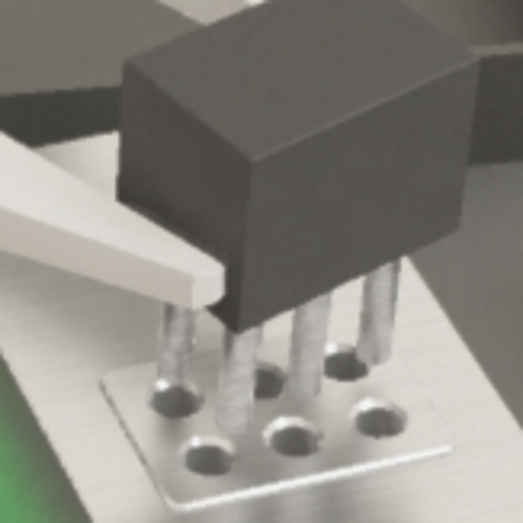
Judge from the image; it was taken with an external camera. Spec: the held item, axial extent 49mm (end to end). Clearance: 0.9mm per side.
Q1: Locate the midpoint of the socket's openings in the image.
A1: (276, 408)

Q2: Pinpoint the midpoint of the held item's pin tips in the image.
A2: (274, 363)

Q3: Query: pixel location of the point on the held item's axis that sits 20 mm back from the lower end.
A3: (285, 243)

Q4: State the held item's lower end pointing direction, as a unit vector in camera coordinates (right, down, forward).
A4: [-0.05, 0.77, 0.64]

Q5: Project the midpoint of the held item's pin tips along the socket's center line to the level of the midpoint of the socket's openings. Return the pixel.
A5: (272, 387)

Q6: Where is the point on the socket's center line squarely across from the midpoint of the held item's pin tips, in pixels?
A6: (278, 384)

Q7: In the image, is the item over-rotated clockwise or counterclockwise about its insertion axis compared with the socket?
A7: counterclockwise

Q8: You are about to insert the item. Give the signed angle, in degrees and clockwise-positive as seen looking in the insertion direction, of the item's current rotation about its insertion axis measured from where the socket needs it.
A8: -18°

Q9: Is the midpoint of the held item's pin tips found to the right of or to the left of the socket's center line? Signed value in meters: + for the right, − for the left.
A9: -0.0008

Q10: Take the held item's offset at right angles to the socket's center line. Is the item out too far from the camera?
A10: Yes

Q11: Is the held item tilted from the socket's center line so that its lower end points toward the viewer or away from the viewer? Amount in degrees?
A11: 0°

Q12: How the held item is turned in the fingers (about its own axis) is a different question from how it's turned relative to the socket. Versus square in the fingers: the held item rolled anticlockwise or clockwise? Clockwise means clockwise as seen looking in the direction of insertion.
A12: clockwise
